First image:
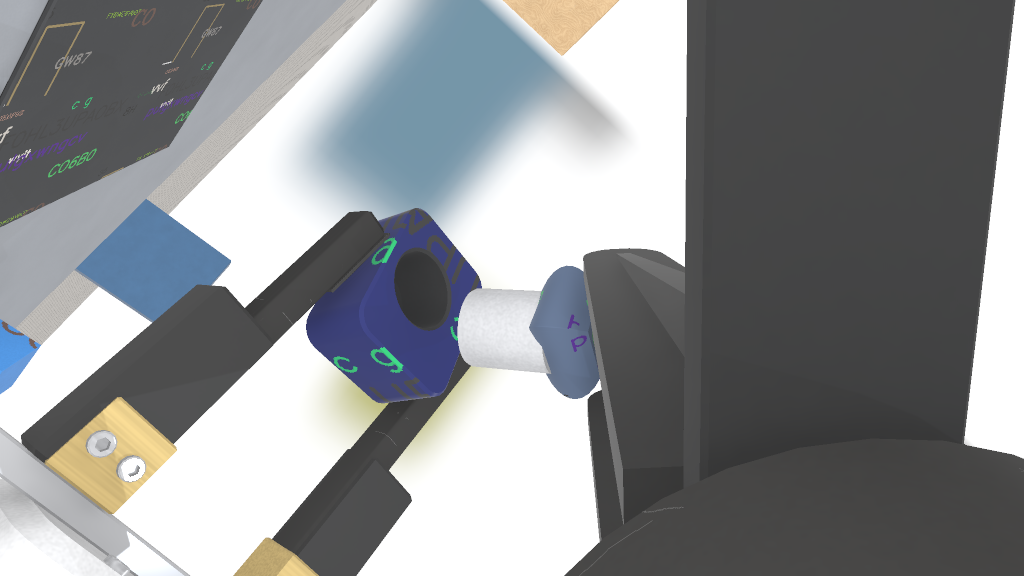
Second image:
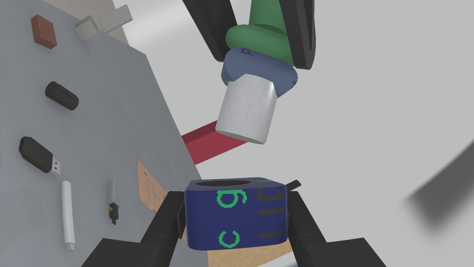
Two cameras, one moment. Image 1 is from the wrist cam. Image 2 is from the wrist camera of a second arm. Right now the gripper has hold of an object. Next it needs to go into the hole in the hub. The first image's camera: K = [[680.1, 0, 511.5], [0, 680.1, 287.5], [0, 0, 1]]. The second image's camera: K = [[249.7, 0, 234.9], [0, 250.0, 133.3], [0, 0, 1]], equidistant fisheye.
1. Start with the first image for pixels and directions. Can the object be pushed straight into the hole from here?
Not yet. Tilt the object's tail end 14° toward the top of the picture and 11° toward the viewer, pivoting on its leading end. Shift the object 12.6 mm toward the top of the picture and 5.4 mm away from the viewer. Then slide it straight in.
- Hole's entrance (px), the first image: [424, 288]
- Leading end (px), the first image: [474, 327]
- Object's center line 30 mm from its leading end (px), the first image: [589, 335]
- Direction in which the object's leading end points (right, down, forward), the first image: [-0.93, -0.04, 0.37]
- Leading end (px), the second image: [239, 137]
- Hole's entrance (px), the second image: [223, 182]
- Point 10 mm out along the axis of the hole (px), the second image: [222, 159]
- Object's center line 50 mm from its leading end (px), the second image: [270, 23]
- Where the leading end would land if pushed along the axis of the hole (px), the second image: [241, 185]
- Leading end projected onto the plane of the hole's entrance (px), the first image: [421, 337]
